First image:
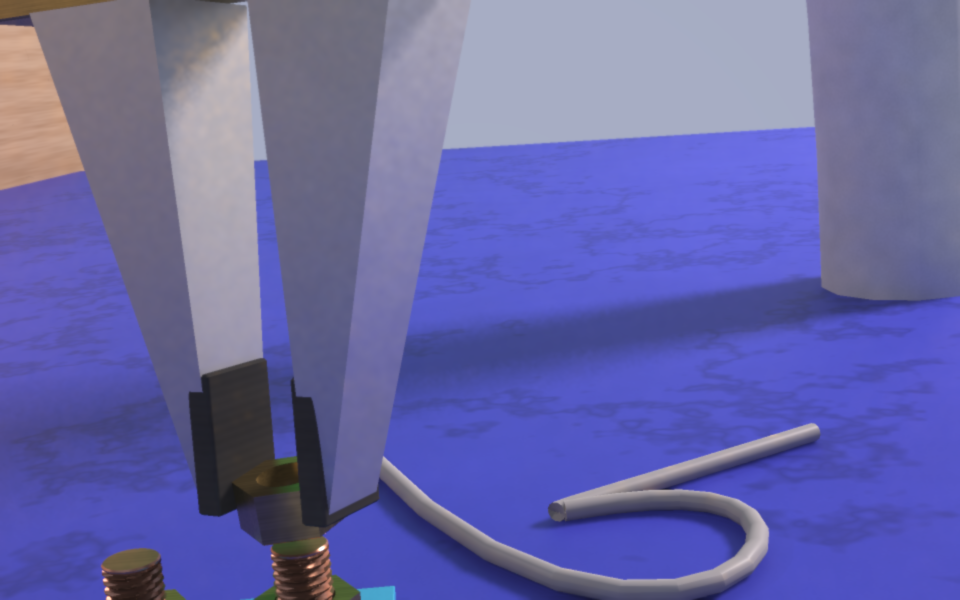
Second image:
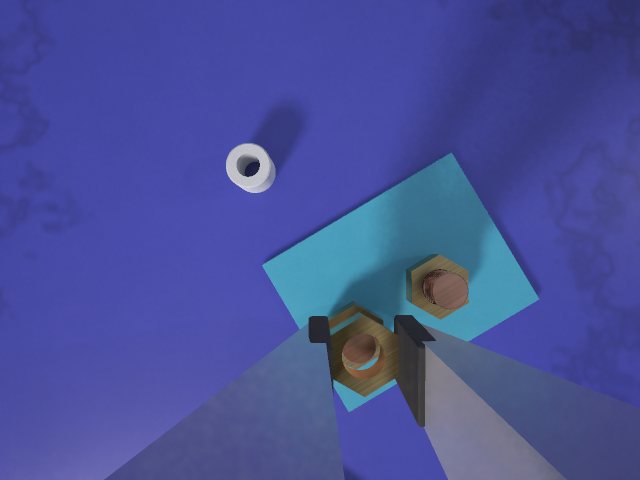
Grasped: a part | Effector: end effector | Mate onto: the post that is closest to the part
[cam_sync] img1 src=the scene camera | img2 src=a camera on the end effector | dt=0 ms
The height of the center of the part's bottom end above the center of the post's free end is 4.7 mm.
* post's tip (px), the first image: (299, 544)
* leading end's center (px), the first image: (296, 521)
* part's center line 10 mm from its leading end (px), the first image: (287, 475)
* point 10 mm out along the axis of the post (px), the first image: (293, 496)
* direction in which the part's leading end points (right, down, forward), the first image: [0.13, 0.96, 0.25]
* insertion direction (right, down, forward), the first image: [0.08, 0.98, 0.20]
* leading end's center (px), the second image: (359, 349)
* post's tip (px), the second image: (358, 345)
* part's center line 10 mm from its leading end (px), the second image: (363, 356)
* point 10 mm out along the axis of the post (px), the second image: (361, 354)
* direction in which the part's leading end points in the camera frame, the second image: [-0.02, 0.08, 1.00]
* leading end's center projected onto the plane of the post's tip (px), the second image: (358, 345)
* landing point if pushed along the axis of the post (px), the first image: (298, 544)

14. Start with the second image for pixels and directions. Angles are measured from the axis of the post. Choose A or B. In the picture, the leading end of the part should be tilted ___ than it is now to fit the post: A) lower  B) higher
B

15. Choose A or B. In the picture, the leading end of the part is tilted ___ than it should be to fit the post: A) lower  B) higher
A

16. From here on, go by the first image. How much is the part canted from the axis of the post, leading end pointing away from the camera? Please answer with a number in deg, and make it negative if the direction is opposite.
2

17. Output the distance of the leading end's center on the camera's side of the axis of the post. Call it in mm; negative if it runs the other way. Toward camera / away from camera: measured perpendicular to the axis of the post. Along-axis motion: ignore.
0.1
